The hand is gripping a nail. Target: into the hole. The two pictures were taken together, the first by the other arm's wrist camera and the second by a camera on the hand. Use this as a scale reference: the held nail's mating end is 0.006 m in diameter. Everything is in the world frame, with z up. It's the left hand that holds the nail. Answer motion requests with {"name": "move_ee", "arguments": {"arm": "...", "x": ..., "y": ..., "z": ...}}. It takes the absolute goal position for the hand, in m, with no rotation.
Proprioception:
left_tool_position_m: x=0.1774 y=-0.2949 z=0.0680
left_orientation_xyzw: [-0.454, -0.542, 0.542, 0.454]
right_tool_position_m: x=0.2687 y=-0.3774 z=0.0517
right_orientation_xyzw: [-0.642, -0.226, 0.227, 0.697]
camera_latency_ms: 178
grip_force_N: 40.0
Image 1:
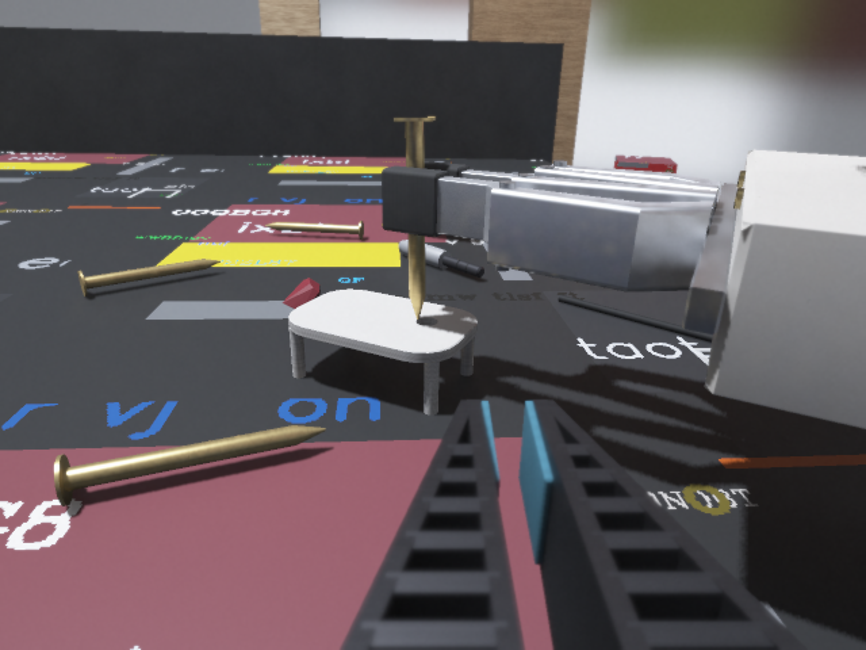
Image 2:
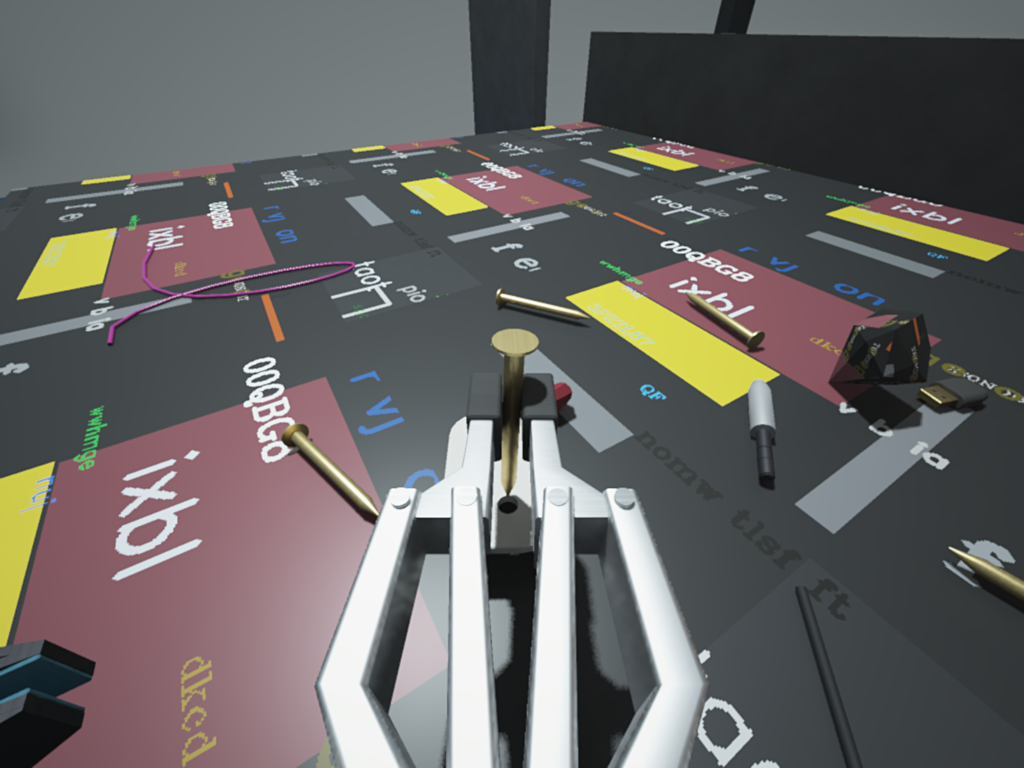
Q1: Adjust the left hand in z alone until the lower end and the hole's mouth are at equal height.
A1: {"name": "move_ee", "arguments": {"arm": "left", "x": 0.1774, "y": -0.2949, "z": 0.0678}}

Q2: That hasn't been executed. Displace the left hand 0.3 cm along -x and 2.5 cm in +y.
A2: {"name": "move_ee", "arguments": {"arm": "left", "x": 0.1744, "y": -0.2699, "z": 0.0680}}
